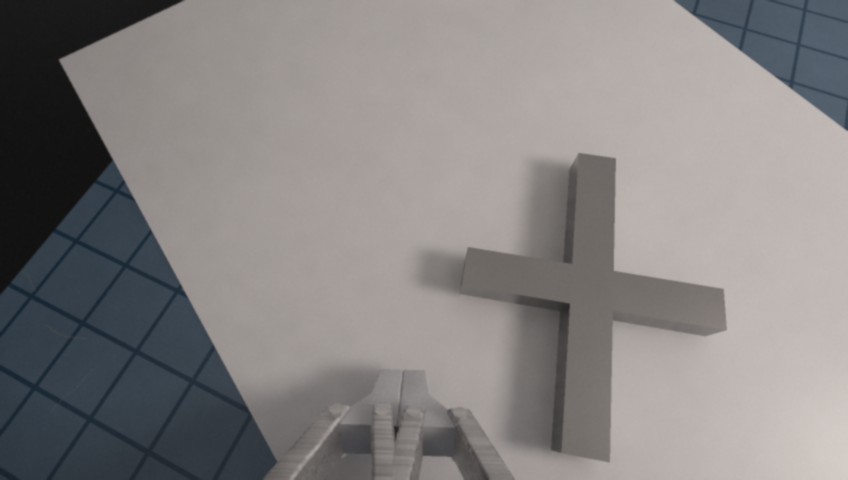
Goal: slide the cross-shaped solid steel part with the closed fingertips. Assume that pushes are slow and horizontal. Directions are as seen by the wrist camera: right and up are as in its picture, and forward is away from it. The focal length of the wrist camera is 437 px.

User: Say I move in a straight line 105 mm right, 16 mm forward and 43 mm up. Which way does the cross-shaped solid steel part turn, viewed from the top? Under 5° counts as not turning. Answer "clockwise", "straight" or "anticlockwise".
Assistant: anticlockwise
